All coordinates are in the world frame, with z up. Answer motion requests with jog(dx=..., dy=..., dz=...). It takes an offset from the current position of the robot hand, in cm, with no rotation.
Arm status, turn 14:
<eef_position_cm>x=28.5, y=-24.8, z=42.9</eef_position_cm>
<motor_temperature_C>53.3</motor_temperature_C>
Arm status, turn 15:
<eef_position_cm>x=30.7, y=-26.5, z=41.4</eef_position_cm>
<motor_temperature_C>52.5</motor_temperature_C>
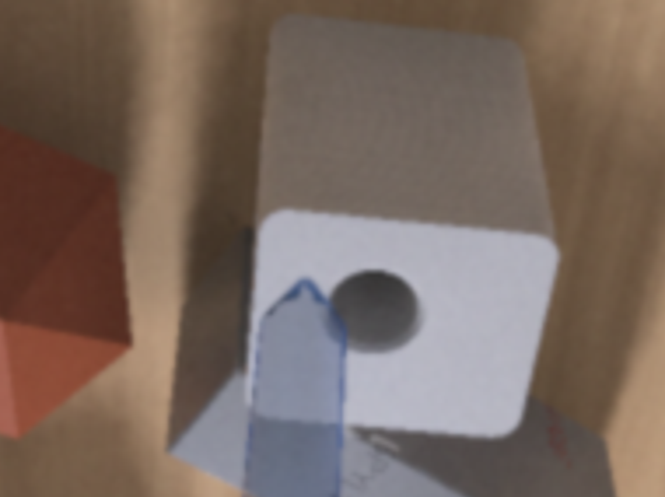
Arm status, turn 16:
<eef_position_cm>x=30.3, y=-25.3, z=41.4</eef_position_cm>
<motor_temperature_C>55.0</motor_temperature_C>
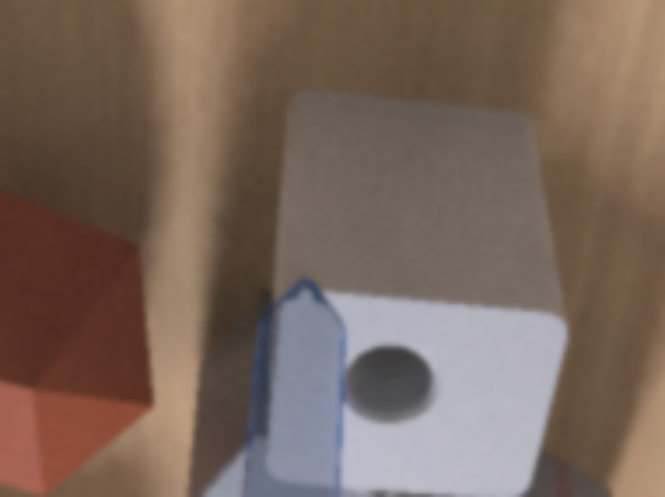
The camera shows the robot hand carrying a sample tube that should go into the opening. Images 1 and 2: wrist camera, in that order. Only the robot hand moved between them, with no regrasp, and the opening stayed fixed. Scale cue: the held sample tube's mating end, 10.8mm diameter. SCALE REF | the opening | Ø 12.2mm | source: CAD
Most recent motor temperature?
55.0 C
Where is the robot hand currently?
x=30.3, y=-25.3, z=41.4
